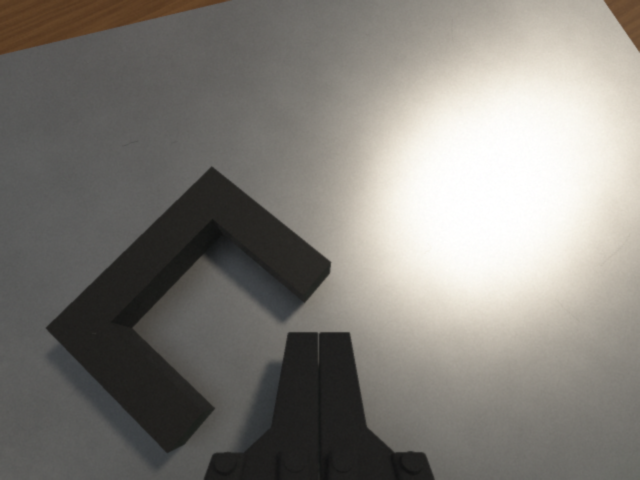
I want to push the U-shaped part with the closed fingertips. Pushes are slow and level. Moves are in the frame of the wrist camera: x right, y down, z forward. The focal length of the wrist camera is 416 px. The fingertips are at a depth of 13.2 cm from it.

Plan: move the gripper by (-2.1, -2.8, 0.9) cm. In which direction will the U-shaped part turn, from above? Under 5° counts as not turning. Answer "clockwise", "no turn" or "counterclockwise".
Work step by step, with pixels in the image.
The push goes from (318, 349) to (258, 258).
In the image, it goes mostly up.
The center of mass is at (186, 287).
The push's line passes right of the center of mass.
Pushing up, right of the center of mass, turns it counterclockwise.
Answer: counterclockwise

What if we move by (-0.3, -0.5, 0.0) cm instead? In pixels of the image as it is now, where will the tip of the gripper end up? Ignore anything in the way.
(310, 333)

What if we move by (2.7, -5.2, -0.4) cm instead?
(407, 183)
